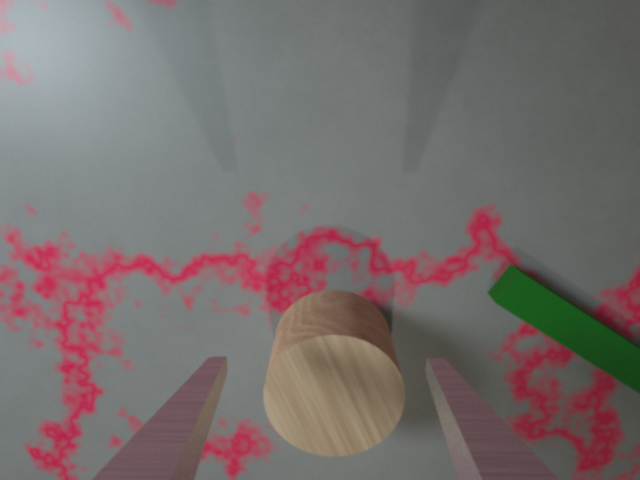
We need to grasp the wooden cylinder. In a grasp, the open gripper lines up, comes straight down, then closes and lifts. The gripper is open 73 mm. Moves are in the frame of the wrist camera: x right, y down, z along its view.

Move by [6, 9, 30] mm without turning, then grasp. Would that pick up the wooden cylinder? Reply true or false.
false

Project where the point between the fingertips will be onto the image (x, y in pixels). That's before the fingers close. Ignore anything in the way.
[339, 367]

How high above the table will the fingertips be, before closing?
55 mm

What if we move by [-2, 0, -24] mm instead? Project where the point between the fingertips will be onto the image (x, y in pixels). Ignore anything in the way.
[320, 383]

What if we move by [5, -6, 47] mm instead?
[334, 325]

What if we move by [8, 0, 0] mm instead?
[347, 364]

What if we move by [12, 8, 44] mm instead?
[351, 357]

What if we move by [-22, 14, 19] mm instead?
[271, 387]

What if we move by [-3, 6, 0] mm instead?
[318, 380]

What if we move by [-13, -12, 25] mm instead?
[295, 319]

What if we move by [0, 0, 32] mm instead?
[325, 344]
